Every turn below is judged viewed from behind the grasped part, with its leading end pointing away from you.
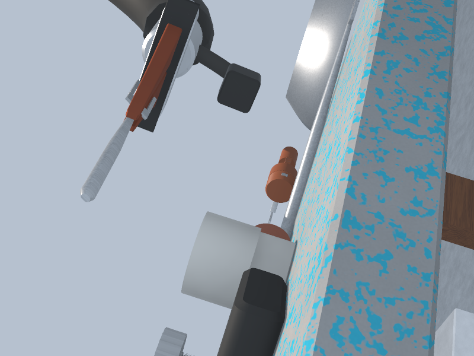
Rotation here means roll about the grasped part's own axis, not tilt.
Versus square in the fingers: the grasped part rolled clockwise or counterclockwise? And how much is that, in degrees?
28 deg counterclockwise
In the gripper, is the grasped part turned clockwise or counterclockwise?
Counterclockwise
